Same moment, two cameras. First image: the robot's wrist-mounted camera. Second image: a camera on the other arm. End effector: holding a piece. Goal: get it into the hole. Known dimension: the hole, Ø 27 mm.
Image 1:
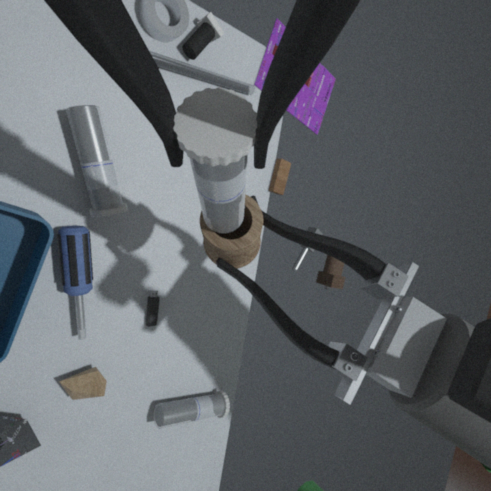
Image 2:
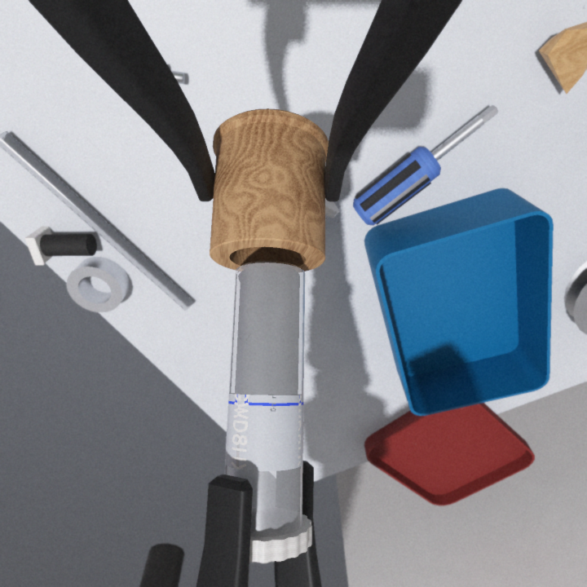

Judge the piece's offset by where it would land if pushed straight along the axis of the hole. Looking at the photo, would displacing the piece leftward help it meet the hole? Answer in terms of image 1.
No
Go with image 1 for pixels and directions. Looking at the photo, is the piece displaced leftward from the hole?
Yes
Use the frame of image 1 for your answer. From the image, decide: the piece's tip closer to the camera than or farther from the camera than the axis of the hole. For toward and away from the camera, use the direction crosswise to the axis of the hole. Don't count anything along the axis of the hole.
Farther
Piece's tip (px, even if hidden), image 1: [223, 214]
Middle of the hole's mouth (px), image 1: [231, 219]
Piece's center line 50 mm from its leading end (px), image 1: [220, 174]
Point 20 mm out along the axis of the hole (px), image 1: [230, 206]
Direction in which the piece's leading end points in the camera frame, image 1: [-0.03, 0.30, 0.95]
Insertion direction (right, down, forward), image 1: [-0.03, 0.30, 0.95]
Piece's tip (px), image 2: [270, 270]
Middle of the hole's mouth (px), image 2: [267, 259]
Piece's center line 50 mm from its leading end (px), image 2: [265, 412]
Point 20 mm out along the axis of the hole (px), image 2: [265, 315]
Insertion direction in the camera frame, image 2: [0.02, -0.98, 0.22]
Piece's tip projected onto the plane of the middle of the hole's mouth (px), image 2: [270, 263]
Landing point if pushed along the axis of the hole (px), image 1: [223, 216]
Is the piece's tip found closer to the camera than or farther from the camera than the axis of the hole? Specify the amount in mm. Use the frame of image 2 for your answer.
Farther, 5.2 mm
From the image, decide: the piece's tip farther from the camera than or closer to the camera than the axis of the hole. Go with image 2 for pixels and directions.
Farther
